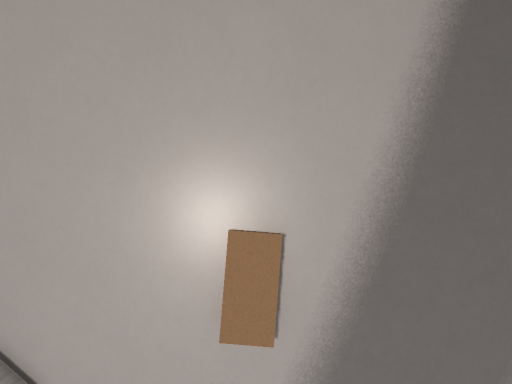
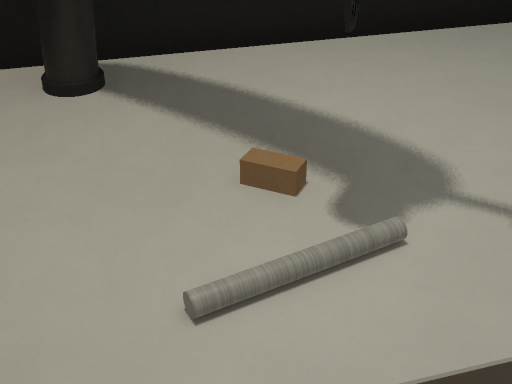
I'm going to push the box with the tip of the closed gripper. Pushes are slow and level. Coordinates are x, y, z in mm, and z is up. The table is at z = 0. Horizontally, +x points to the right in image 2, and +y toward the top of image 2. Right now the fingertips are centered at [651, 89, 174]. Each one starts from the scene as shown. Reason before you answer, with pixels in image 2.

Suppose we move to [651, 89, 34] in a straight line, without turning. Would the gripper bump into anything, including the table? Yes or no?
Path of the gripper's tip: [349, 30] to [339, 168]
Height above the table: 174 mm to 34 mm
Nothing is in the way.
Answer: No

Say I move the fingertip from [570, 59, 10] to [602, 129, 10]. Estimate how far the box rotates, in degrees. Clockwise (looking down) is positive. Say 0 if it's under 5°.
Center of mass: [273, 171]
Path: [259, 205] to [288, 170]
Looking along the push, its line passes 11 mm right of the center of mass.
Pushing on the right turns it counterclockwise.
Answer: -56
